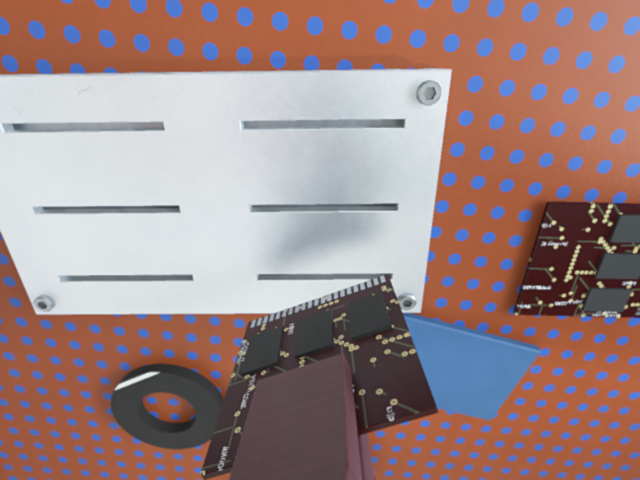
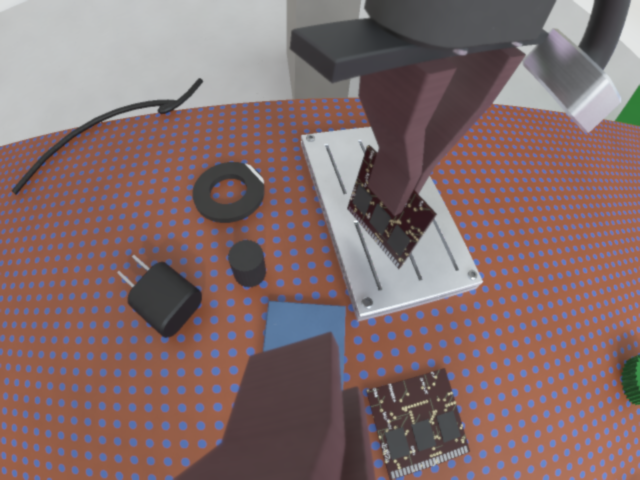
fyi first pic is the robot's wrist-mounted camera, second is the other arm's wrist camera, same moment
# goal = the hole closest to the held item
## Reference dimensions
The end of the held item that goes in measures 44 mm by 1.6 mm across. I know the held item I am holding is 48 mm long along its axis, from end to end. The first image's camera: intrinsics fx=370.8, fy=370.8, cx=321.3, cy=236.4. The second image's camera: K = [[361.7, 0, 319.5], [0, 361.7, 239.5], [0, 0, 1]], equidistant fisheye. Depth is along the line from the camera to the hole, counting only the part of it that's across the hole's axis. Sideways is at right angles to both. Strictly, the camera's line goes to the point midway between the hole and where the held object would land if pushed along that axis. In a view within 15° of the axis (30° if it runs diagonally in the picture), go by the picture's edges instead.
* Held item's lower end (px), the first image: [317, 300]
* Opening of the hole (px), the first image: [324, 277]
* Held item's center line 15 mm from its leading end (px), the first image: [316, 331]
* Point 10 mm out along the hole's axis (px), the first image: [324, 294]
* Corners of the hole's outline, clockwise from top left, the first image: [256, 274], [392, 273], [392, 279], [256, 280]
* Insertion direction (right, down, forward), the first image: [0.01, -0.43, 0.90]
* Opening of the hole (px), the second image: [367, 254]
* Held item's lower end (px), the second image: [372, 237]
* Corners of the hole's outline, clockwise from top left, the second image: [353, 222], [357, 221], [382, 289], [378, 290]
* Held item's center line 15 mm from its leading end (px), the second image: [380, 221]
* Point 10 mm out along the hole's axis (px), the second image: [370, 245]
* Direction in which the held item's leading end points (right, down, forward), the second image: [-0.13, 0.52, 0.84]
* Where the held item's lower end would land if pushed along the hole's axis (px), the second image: [368, 251]
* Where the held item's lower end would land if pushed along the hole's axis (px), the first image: [318, 274]
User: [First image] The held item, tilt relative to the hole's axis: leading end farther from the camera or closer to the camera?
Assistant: Farther
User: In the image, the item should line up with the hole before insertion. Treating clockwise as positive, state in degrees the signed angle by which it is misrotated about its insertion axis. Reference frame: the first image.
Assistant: -21°
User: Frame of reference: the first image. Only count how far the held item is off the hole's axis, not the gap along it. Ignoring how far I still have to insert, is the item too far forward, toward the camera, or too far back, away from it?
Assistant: It's too far forward.
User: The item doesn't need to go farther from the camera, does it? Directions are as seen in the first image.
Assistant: Yes, it does.
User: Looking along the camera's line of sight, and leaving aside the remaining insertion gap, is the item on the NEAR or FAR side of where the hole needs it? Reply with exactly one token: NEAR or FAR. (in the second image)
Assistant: FAR
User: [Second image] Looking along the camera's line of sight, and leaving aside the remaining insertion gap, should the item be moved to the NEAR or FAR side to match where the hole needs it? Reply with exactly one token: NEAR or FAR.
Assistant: NEAR
